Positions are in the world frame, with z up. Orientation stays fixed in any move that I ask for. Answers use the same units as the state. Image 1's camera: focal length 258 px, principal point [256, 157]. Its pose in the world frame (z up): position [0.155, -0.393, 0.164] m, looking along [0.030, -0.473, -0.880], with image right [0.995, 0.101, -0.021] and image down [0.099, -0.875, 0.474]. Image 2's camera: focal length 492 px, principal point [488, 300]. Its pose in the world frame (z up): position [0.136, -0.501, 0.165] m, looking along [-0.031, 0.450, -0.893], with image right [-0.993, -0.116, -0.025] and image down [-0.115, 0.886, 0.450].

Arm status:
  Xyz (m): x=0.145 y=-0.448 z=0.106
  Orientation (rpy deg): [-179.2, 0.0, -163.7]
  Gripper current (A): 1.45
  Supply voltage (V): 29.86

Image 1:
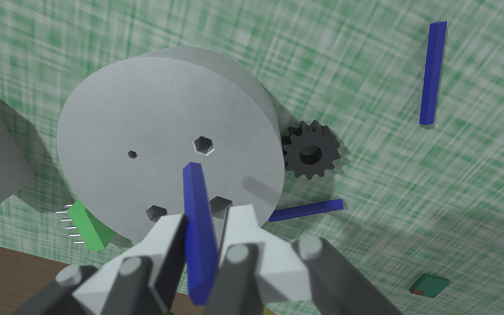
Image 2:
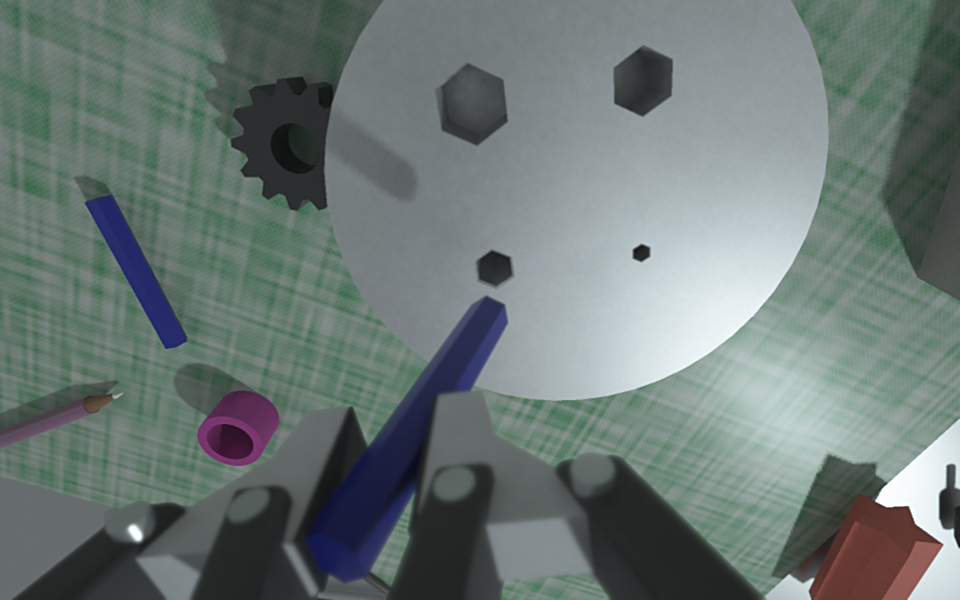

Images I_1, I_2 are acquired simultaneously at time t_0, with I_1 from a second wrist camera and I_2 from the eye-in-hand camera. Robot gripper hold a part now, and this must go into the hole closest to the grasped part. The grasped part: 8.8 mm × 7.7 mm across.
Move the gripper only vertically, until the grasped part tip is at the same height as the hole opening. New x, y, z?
x=0.145 y=-0.448 z=0.082
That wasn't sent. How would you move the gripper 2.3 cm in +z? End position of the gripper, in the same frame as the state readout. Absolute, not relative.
x=0.145 y=-0.448 z=0.129
